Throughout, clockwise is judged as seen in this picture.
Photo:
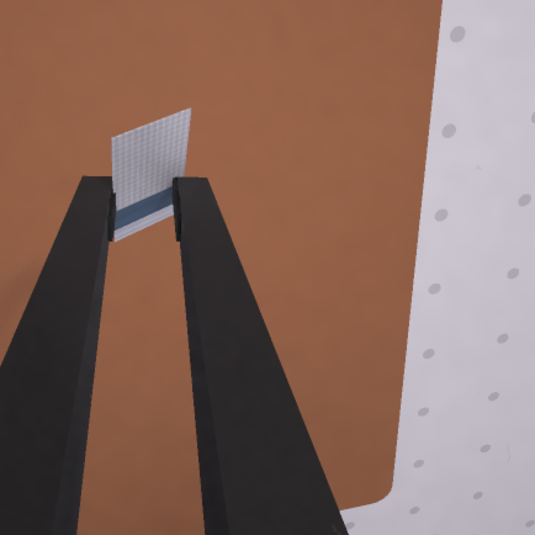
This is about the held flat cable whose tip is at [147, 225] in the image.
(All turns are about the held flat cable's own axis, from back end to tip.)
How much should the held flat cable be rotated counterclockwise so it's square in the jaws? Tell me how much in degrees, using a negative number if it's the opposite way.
-31

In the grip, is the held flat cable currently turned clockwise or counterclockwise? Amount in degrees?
Counterclockwise, 31°
